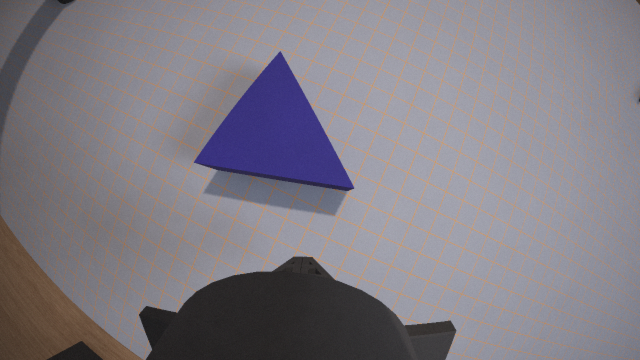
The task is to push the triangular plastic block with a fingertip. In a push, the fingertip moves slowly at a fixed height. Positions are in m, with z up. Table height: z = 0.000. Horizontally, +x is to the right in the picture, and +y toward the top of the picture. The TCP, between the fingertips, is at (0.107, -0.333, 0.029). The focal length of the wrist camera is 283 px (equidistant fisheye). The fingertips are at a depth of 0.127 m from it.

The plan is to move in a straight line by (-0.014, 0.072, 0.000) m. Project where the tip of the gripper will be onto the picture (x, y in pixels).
(275, 112)

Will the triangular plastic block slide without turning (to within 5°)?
No.

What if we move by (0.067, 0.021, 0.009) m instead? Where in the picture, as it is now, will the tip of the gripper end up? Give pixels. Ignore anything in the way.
(450, 217)

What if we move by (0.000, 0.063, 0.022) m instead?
(300, 116)
